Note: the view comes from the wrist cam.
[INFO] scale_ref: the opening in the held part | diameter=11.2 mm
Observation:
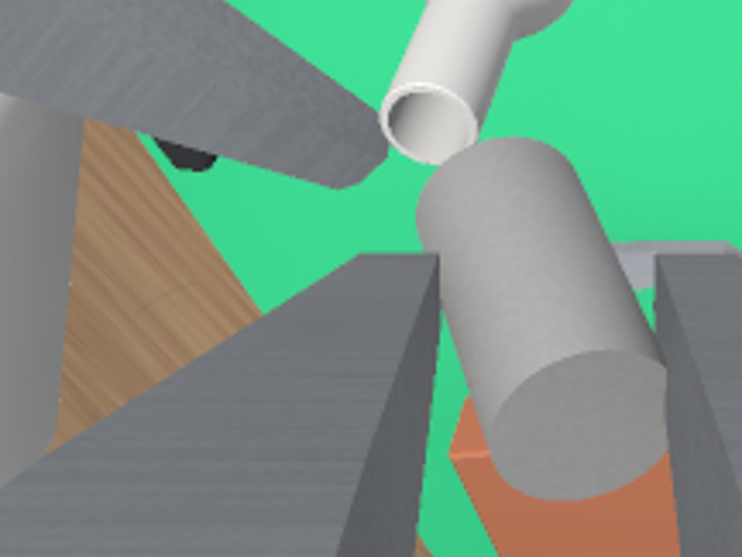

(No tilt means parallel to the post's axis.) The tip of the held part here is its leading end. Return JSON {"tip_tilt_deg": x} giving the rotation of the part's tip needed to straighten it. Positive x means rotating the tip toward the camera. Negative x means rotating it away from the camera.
{"tip_tilt_deg": 12.2}
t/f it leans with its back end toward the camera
true
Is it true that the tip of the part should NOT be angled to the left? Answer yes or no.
yes
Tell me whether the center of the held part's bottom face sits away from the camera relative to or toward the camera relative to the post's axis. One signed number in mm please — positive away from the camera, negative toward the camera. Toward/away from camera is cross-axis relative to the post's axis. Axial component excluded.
-3.9
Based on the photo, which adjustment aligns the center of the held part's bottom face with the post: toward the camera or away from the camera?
Away
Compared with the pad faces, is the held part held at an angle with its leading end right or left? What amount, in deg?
Left, 14.6°
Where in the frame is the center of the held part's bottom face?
(498, 206)
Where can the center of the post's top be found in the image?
(428, 126)
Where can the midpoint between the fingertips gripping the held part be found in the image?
(547, 283)
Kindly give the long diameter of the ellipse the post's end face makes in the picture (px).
102 px
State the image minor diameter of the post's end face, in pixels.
78 px
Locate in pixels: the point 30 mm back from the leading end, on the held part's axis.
(586, 425)
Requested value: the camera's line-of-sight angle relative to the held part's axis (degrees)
37.9°
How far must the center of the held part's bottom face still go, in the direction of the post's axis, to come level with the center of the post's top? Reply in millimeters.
12.0 mm
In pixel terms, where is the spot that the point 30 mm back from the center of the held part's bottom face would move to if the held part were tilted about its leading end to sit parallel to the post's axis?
(418, 447)
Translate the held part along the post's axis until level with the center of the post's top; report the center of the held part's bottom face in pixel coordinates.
(524, 129)
